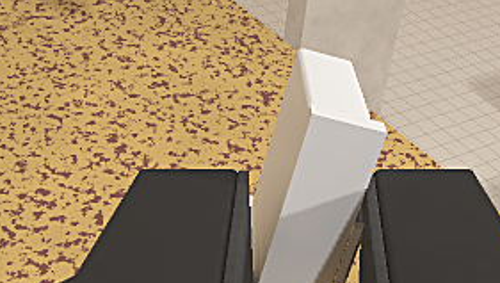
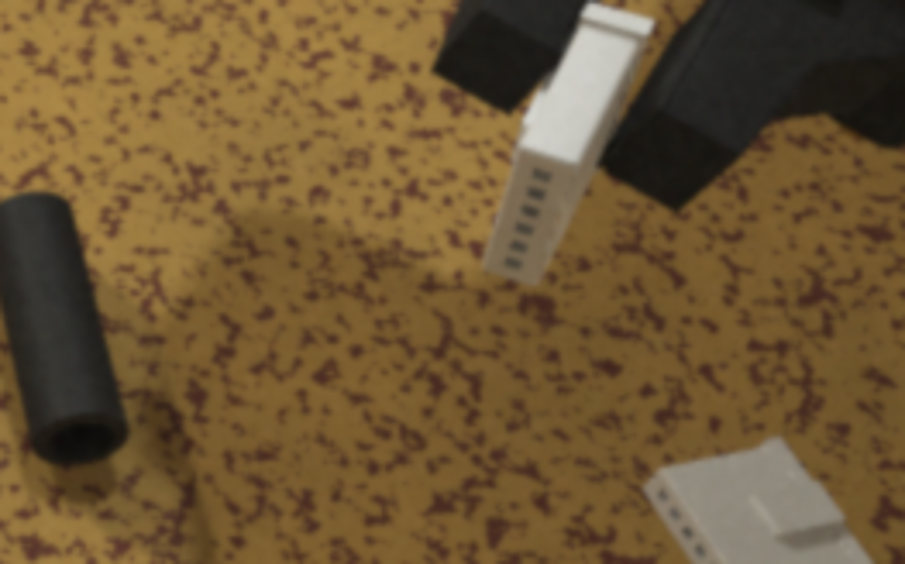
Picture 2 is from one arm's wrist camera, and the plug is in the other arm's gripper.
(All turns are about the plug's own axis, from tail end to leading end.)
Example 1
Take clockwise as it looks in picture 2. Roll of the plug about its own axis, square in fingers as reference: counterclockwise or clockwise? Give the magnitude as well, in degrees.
Counterclockwise, 16.6 degrees
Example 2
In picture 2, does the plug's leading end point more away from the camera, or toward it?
Toward
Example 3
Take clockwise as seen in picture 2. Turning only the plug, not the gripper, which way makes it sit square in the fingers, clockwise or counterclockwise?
Clockwise
